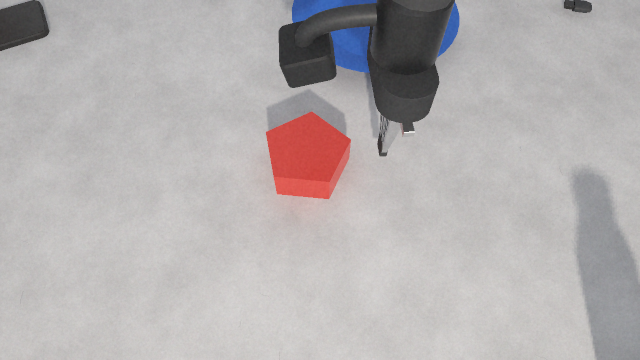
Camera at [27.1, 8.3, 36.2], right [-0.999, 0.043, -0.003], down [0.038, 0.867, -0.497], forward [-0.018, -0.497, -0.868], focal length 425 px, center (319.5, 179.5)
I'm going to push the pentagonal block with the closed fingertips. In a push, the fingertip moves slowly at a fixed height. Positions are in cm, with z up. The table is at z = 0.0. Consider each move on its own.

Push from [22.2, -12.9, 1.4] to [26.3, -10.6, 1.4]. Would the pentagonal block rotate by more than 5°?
Yes

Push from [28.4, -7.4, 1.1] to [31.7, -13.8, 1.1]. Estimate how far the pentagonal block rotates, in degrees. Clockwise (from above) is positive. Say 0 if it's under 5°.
37

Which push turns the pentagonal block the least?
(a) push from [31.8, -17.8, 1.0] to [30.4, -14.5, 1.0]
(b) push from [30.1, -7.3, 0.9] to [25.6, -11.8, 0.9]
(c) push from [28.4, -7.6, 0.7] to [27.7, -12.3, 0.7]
(c)
